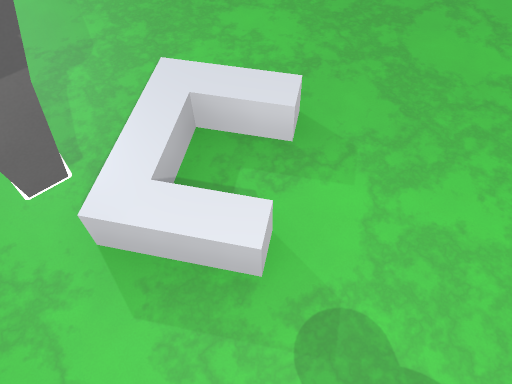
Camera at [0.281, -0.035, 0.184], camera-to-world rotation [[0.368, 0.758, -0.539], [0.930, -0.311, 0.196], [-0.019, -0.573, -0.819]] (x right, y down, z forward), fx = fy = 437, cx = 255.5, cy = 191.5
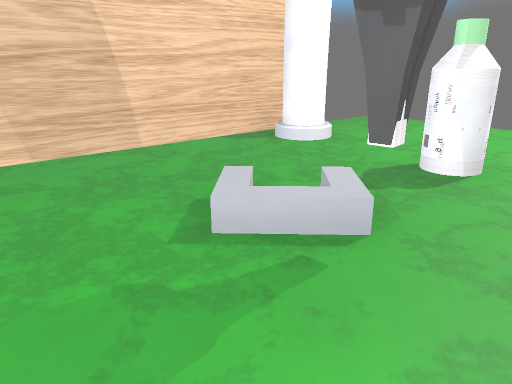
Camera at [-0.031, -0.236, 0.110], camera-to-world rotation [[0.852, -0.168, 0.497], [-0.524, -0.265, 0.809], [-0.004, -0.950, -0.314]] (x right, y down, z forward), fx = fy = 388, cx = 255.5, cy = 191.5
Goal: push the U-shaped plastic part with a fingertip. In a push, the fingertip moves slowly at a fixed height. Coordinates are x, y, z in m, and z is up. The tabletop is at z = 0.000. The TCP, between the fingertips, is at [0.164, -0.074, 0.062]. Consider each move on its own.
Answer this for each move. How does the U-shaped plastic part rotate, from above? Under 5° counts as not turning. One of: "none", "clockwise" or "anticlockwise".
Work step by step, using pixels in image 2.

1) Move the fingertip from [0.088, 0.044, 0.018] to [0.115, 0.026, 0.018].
Center of mass: [289, 199]
Path: [200, 183] to [241, 183]
Looking along the push, its line passes 0.024 m left of the center of mass.
Pushing on the left turns it clockwise.
Answer: clockwise

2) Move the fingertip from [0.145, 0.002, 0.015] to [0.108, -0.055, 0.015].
Center of mass: [289, 199]
Path: [287, 188] to [293, 220]
The line of the push goes through the center of mass.
That leaves almost no lever to turn it.
Answer: none
